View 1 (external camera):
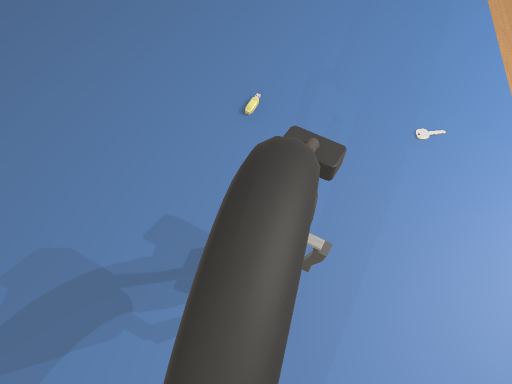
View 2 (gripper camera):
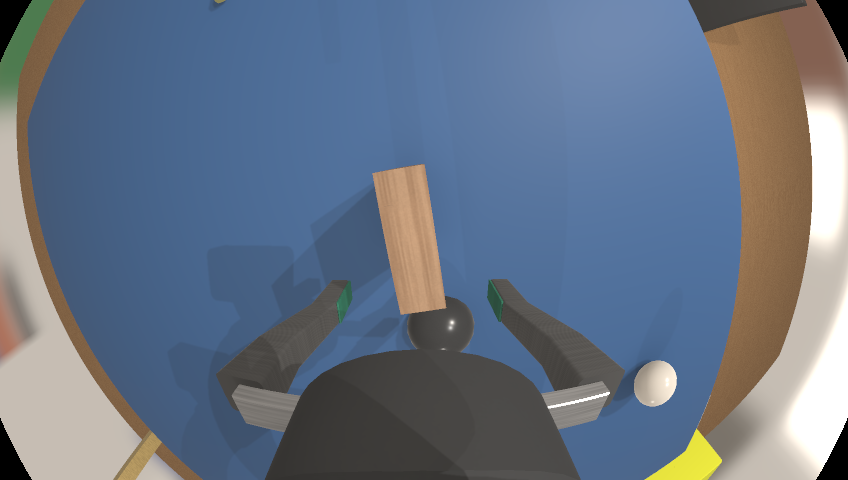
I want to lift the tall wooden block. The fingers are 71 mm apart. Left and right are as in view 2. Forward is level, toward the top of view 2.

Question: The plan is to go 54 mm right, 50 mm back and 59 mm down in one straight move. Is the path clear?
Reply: No.
